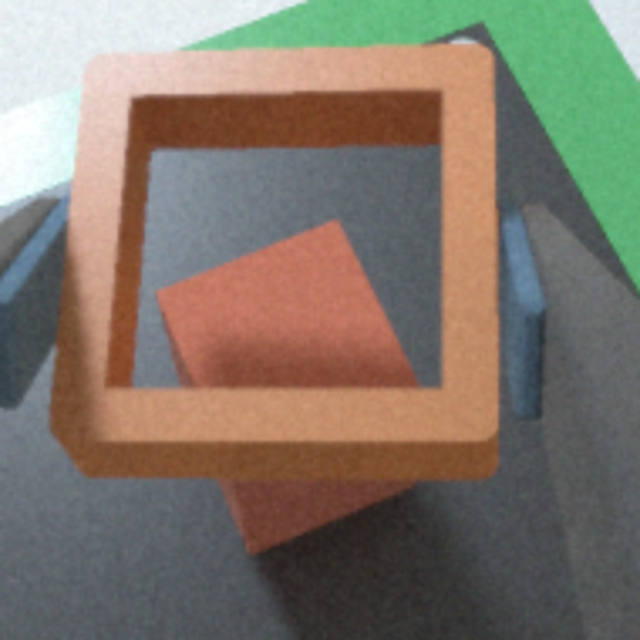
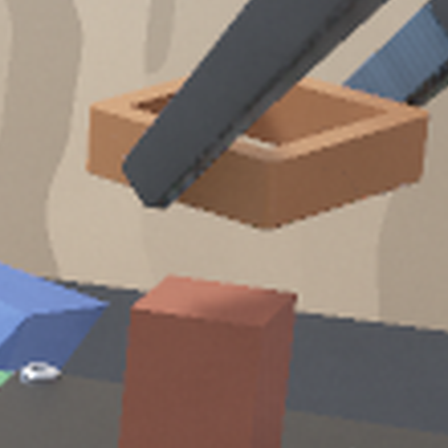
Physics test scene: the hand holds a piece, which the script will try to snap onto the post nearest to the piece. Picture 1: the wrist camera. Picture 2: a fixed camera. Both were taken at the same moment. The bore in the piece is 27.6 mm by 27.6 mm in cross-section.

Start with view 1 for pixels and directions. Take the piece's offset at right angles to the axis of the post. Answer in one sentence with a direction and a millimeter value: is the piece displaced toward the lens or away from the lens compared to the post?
It is displaced 3.7 mm toward the lens.
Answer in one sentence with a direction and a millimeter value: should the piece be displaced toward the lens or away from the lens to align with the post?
It should be displaced 3.7 mm away from the lens.
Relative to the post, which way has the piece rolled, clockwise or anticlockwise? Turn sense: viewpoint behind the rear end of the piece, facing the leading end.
clockwise
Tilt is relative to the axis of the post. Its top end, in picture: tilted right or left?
left
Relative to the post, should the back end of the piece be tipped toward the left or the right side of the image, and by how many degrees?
Toward the right side, 4 degrees
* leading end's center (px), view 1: (291, 284)
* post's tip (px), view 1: (285, 338)
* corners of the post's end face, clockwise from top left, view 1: (154, 291), (337, 219), (420, 386), (229, 465)
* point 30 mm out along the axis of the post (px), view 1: (269, 197)
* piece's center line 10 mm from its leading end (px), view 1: (279, 236)
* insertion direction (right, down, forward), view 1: [0.05, 0.46, 0.89]
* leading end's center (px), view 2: (252, 175)
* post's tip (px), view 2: (214, 300)
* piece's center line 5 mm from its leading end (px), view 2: (255, 144)
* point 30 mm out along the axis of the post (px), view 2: (234, 109)
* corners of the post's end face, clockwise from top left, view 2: (130, 307), (169, 274), (297, 293), (262, 327)
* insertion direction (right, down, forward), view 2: [-0.01, 0.92, 0.38]
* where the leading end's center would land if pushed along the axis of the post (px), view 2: (239, 303)
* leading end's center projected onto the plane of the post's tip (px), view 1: (300, 370)
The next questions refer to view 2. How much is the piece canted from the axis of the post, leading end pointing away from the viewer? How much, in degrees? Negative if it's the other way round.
4
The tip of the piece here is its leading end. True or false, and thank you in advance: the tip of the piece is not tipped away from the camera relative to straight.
False
